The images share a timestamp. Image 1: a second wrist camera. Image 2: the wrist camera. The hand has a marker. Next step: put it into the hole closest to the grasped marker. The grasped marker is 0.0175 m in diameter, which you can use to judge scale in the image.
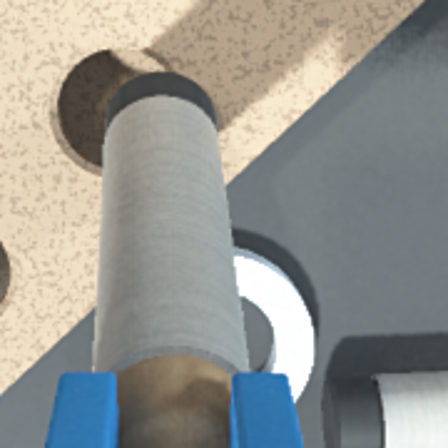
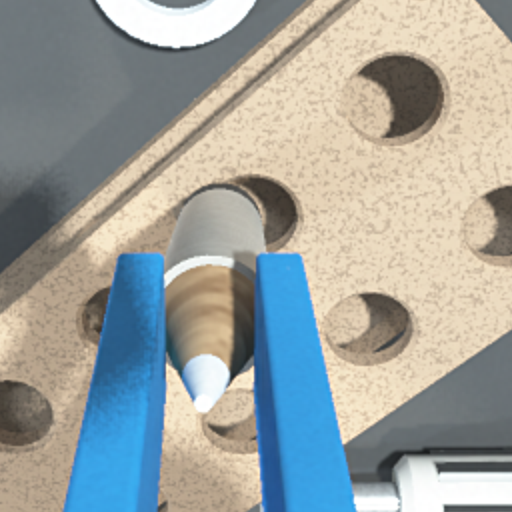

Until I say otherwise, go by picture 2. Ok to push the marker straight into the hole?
Not yet. Tilt the marker's tail end 17 degrees away from the camera, pivoting on its leading end. Shift the marker 6.7 mm right and 0.9 mm away from the camera. Then push it straight in.
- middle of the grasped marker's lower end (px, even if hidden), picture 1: (160, 118)
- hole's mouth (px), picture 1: (118, 111)
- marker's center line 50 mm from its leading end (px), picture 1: (168, 312)
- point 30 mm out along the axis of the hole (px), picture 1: (114, 149)
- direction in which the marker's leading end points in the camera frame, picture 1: [-0.03, -0.55, 0.84]
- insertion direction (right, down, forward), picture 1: [-0.03, -0.27, 0.96]
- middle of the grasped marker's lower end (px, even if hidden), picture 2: (220, 222)
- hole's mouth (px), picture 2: (251, 221)
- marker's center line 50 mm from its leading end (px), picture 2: (214, 285)
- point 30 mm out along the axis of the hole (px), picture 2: (254, 299)
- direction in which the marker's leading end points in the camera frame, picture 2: [0.03, -0.09, 1.00]
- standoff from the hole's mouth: 2.5 mm
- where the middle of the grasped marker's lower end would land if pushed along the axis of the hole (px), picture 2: (220, 217)
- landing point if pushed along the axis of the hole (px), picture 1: (160, 116)
